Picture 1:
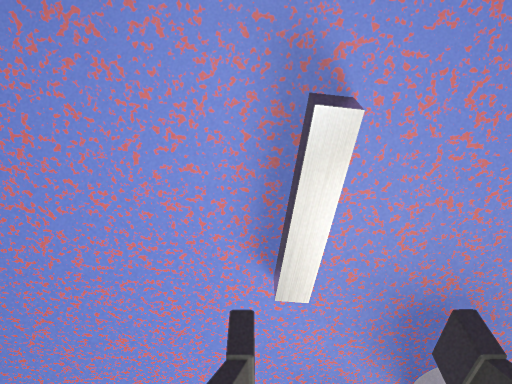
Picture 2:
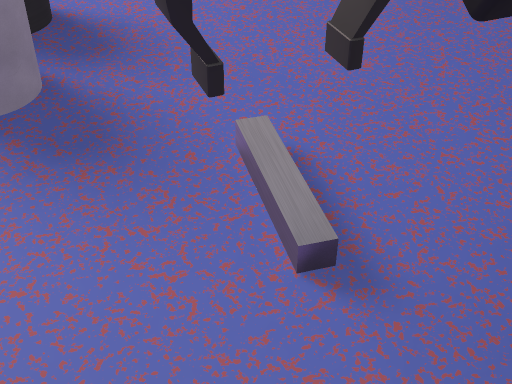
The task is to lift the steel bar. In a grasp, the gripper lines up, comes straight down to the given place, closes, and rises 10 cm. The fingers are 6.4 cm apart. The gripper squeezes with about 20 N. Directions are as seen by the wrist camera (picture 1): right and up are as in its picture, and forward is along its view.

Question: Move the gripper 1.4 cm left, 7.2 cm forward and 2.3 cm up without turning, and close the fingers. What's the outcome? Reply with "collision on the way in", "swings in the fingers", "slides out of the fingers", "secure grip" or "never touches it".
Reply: secure grip

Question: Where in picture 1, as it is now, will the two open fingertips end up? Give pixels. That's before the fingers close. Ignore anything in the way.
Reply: (229, 237) and (343, 237)

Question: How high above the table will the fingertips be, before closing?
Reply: 0.7 cm

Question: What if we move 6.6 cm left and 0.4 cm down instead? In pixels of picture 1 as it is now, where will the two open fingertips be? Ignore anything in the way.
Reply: (64, 343) and (249, 343)

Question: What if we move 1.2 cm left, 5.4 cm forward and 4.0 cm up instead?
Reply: (231, 208) and (357, 207)

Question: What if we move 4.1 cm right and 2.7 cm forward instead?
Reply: (350, 305) and (500, 305)
